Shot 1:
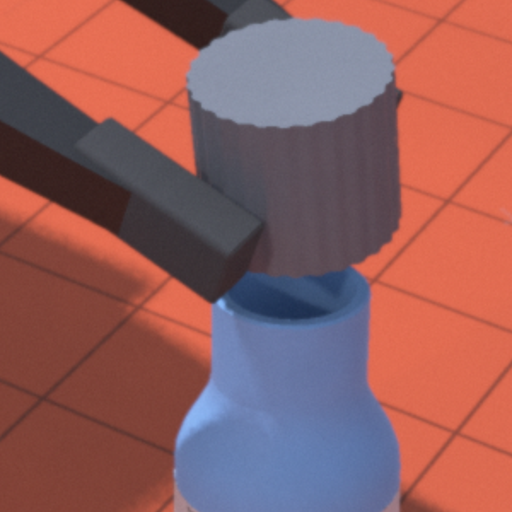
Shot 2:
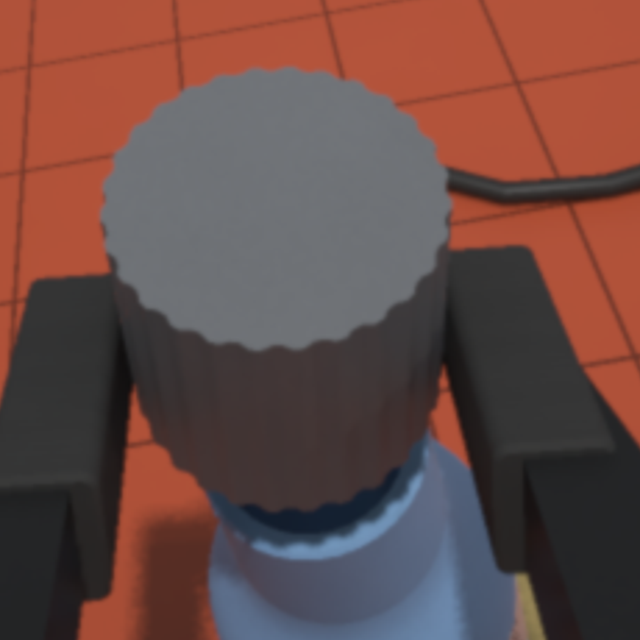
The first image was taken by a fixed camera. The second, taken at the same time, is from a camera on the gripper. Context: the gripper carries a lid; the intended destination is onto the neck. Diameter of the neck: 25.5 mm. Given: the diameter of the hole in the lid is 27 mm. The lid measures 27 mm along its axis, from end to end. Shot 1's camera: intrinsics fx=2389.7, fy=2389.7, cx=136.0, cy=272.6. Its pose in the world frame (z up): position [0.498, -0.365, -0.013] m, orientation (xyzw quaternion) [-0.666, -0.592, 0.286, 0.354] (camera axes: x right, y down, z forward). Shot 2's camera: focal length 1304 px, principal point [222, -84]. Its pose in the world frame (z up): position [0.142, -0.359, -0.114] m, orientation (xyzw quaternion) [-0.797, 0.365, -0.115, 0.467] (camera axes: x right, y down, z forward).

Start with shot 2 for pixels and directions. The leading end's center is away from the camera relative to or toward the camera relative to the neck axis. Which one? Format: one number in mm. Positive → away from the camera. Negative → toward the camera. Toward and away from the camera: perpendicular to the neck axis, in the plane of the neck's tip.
+1
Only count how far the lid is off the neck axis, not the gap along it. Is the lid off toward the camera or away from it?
away
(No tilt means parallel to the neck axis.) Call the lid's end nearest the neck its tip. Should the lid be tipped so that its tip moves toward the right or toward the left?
Its tip should move toward the right.
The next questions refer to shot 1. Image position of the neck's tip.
[291, 287]
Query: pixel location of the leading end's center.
[301, 218]
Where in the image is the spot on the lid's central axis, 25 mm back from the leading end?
[290, 83]
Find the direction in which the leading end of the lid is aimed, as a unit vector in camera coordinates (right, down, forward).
[0.10, 0.81, 0.58]
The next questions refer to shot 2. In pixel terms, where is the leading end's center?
[286, 361]
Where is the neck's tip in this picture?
[310, 437]
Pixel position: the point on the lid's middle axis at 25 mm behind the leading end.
[275, 209]
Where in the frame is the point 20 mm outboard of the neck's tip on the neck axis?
[274, 335]
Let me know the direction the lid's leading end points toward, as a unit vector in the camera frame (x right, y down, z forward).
[0.07, 0.77, 0.63]
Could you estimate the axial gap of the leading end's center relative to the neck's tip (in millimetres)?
13 mm
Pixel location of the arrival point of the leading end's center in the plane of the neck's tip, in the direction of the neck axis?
[309, 425]
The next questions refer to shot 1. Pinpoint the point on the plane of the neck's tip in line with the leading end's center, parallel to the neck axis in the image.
[299, 289]
